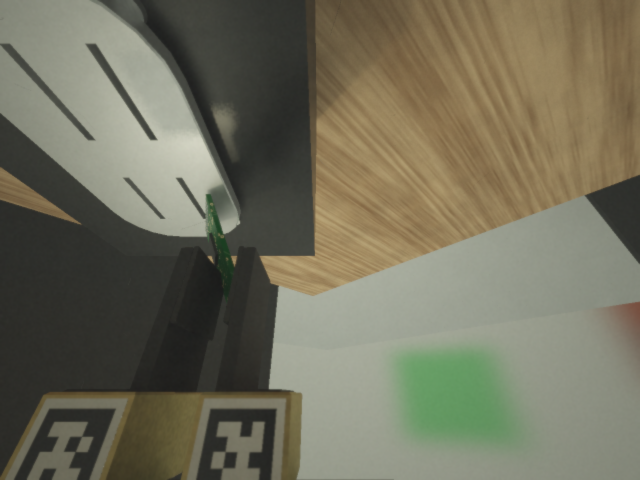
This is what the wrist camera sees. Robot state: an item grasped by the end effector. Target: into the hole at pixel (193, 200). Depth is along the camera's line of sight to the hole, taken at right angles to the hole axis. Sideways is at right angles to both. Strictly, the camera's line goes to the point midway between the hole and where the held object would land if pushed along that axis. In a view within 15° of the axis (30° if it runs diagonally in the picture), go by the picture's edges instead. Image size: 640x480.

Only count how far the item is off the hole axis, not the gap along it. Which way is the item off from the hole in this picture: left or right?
right

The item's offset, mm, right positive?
5.7 mm

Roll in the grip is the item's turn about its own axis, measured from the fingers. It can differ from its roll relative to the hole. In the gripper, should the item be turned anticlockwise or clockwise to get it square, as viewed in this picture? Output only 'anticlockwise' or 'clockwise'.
anticlockwise

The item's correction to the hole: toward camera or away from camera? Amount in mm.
Toward camera, 2.8 mm.

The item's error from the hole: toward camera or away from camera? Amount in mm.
Away from camera, 2.8 mm.

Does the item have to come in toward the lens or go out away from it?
in

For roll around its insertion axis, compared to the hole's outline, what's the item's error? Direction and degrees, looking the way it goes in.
Clockwise 22°

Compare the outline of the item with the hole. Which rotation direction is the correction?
Counterclockwise

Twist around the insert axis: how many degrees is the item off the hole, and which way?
22°, clockwise

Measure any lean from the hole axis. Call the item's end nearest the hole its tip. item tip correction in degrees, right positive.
24

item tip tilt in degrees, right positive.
-24
